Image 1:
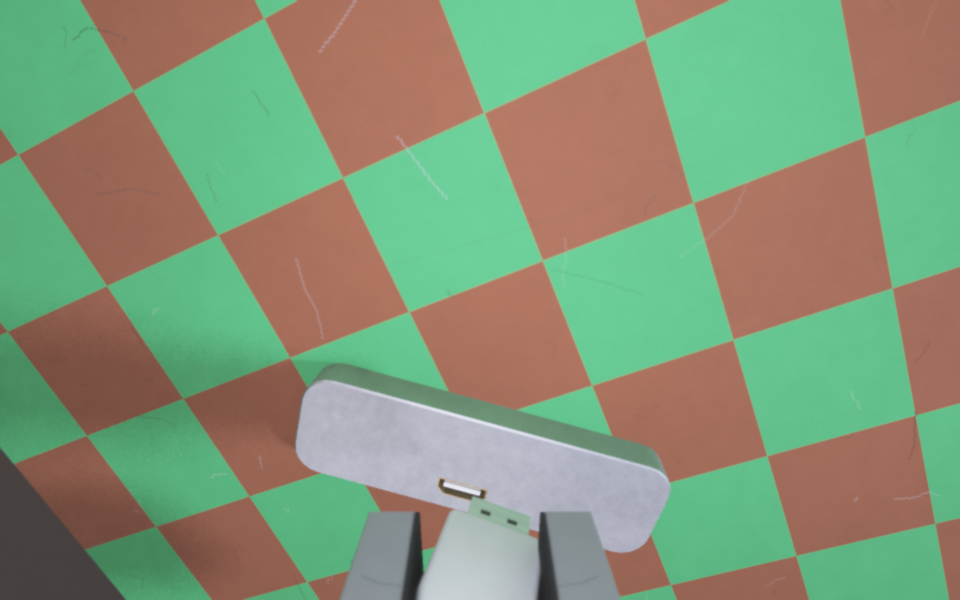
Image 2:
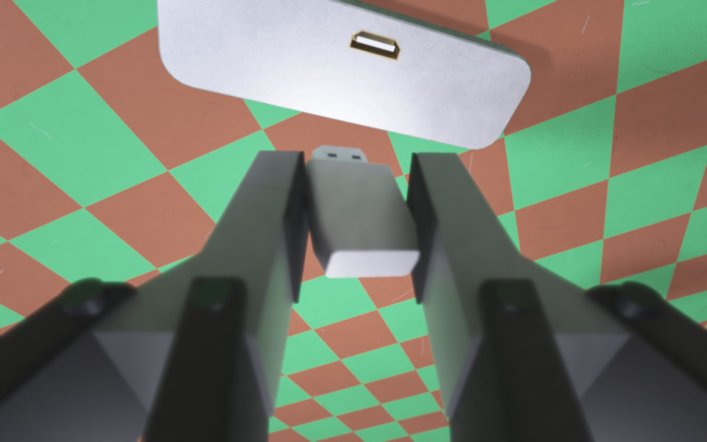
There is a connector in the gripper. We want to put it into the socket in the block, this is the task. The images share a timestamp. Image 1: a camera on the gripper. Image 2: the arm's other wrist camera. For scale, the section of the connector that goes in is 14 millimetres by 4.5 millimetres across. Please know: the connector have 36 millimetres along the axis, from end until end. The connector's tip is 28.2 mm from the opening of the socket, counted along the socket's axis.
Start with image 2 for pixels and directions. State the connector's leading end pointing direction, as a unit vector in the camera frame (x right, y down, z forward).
[-0.21, -0.72, 0.67]

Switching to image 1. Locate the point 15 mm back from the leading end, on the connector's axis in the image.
[486, 560]

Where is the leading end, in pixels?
[499, 513]

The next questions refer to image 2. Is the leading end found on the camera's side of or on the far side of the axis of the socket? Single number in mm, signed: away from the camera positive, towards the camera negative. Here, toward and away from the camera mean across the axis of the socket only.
14.8

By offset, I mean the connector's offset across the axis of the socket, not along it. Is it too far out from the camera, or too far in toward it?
Too far out from the camera, 14.8 mm.

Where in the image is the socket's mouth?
[376, 44]

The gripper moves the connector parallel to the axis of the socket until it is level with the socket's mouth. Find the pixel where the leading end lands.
[334, 107]

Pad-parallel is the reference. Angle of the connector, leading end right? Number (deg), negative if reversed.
-12

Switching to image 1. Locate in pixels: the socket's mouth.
[461, 490]

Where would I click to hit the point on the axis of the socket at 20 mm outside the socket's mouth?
[452, 544]

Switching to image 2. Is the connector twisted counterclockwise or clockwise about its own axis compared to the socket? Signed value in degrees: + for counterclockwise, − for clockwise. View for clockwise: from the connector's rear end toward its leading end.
2

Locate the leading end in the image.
[339, 153]

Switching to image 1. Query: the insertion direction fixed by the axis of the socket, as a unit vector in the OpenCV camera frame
[0.08, -0.33, 0.94]

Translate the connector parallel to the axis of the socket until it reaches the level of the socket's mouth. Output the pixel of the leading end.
[503, 440]

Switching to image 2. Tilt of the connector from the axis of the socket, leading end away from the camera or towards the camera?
Towards

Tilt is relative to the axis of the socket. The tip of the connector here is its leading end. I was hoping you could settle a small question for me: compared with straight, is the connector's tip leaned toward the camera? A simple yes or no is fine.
Yes

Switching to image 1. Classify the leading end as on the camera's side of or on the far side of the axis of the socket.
Camera's side
